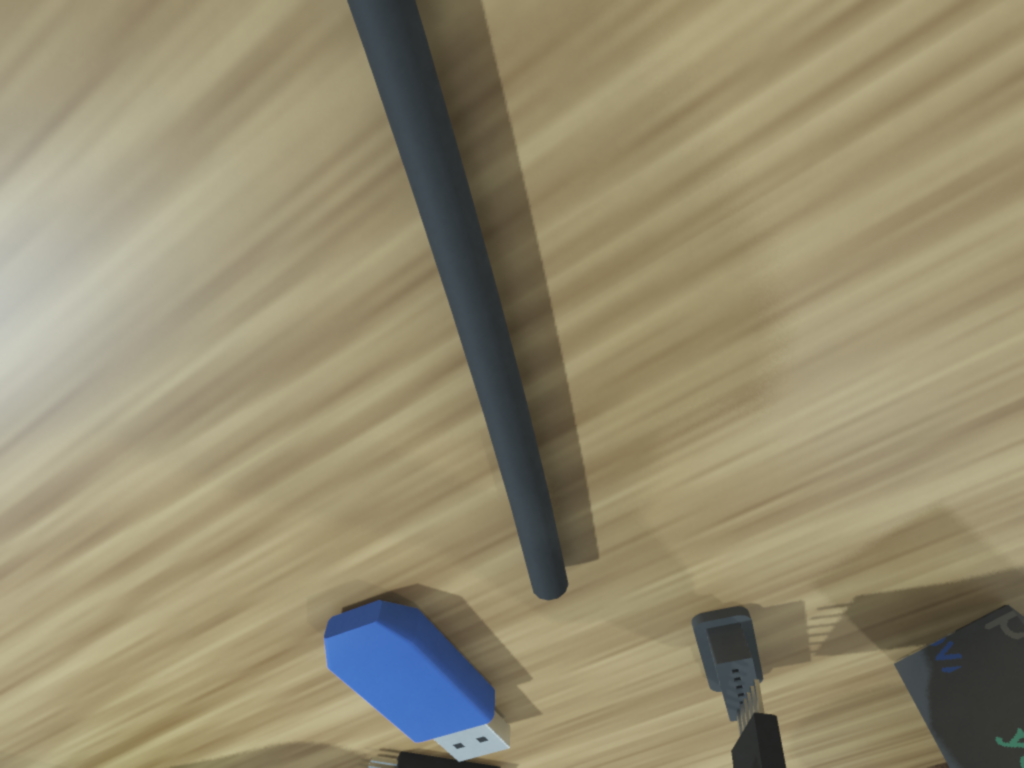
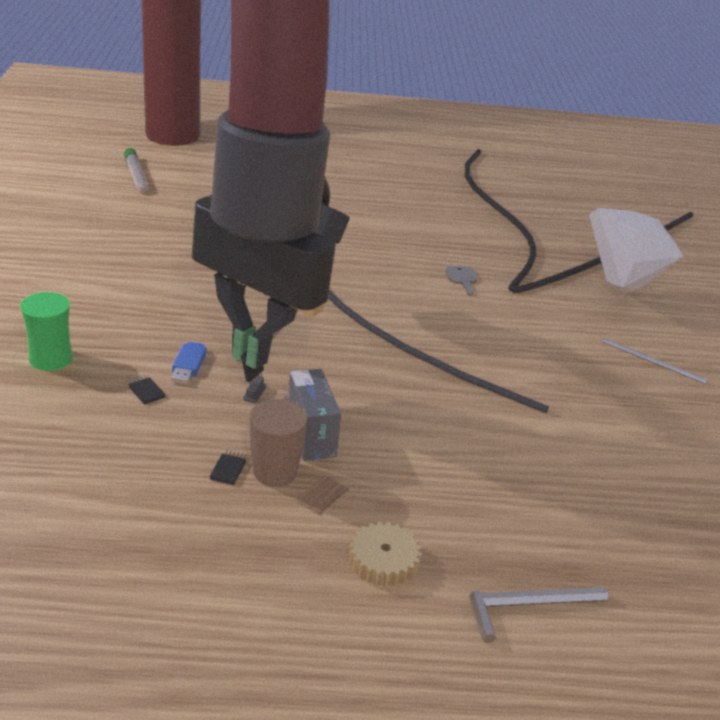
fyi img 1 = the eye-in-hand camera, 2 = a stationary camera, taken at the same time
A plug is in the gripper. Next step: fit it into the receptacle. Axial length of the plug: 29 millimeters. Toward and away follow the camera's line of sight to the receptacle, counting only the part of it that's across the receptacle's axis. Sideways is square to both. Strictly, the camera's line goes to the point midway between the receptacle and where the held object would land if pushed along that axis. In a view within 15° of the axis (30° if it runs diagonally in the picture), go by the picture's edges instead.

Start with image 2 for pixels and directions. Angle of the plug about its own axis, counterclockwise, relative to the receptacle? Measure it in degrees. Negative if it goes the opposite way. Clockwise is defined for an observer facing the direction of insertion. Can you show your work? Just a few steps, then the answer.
Across its leading end, its midline runs from [250, 387] to [262, 376]
Matched to the receptacle, that would run from [252, 388] to [259, 376]
So it's rolled about 18° clockwise
Answer: -18
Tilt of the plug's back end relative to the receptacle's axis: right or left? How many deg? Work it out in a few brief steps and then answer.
Leading end at [256, 382]
10 mm back along its center line: [254, 371]
If it were straight, that would be at [256, 370]
The difference has a component of 2.5 px left
At about 1.45 px/mm, that's 2.5 / 1.45 = 1.7 mm
Its back end leans asin(1.7 / 10) = 10° that way, so its leading end points right
Answer: 10° left
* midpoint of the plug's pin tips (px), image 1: [746, 696]
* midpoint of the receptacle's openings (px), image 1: [740, 691]
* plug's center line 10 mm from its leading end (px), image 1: [756, 761]
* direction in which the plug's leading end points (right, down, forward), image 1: [0.11, -0.66, 0.75]
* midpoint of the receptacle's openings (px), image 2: [255, 383]
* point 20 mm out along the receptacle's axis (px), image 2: [256, 360]
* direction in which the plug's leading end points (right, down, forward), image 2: [0.08, 0.79, 0.61]
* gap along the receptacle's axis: 1.1 mm
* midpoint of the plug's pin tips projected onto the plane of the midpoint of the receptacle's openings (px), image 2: [256, 383]
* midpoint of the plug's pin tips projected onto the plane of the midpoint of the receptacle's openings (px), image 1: [745, 690]
